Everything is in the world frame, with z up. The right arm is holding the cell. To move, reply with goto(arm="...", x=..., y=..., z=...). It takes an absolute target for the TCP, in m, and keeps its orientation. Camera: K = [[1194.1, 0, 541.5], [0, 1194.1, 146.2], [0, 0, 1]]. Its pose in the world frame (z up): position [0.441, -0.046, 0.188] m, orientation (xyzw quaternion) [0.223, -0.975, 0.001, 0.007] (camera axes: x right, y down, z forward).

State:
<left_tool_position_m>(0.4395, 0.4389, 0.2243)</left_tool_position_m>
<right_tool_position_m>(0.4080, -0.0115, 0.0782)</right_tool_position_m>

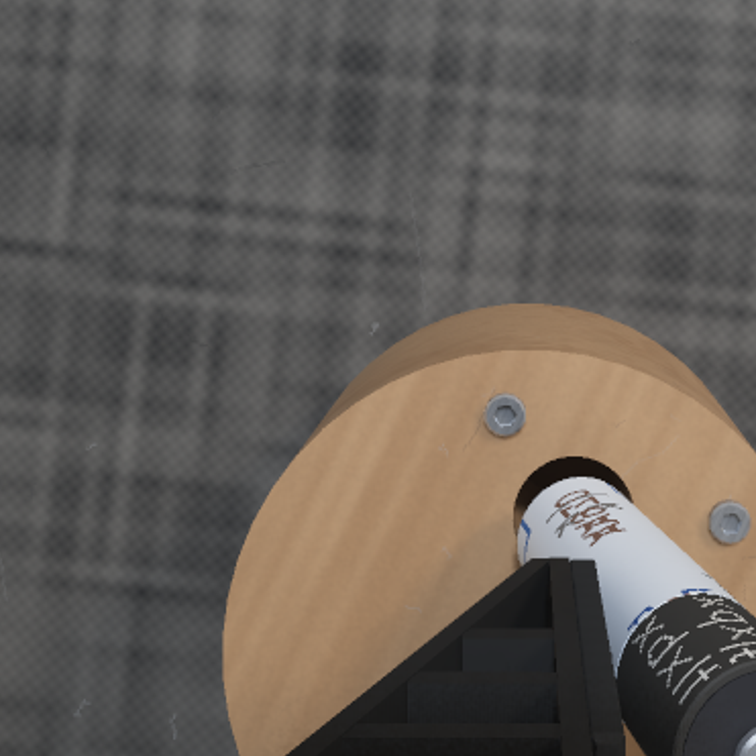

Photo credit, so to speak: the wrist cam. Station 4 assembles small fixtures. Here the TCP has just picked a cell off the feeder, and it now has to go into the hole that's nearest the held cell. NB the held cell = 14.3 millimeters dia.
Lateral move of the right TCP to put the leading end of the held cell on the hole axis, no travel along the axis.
goto(arm="right", x=0.4080, y=-0.0115, z=0.0782)
